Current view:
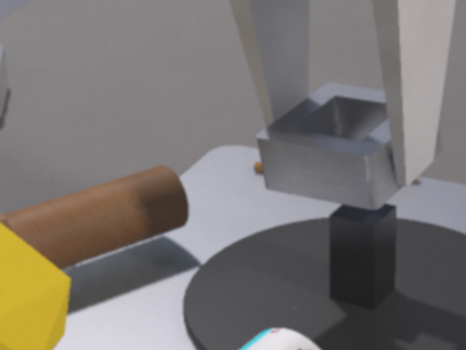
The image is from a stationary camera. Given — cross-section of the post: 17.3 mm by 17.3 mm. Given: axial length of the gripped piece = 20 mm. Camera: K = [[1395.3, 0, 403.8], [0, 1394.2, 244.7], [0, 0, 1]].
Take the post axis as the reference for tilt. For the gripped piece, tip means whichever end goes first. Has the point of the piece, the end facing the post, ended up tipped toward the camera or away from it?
Away from it
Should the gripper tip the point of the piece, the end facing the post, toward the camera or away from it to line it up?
Toward the camera
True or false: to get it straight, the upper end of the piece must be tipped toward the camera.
False
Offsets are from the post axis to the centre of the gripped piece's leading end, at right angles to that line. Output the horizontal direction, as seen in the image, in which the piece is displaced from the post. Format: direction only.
left
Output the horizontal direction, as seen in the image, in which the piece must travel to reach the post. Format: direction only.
right
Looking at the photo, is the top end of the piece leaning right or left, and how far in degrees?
Left, 7°
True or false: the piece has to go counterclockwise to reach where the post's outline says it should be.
True.
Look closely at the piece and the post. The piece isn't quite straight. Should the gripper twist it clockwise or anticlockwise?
anticlockwise
